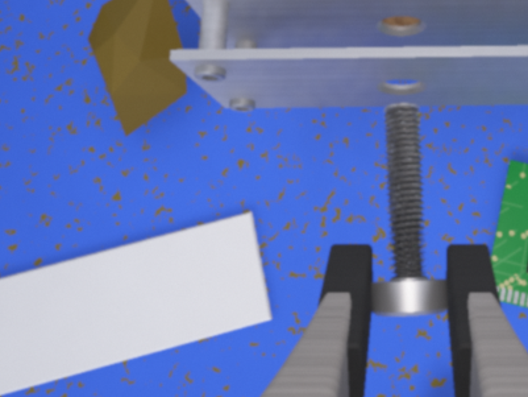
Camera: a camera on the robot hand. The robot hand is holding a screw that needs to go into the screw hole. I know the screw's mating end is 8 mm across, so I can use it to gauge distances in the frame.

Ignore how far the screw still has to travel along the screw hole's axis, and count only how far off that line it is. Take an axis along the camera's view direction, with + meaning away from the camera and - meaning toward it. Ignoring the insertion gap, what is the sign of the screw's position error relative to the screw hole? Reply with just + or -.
+

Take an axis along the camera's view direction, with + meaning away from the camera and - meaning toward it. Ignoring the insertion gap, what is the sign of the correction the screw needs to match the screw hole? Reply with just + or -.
-

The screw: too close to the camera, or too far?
Too far

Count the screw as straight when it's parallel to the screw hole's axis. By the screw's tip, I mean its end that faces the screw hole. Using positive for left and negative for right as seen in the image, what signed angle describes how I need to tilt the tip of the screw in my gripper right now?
-2°

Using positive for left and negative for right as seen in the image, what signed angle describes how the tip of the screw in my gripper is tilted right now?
2°
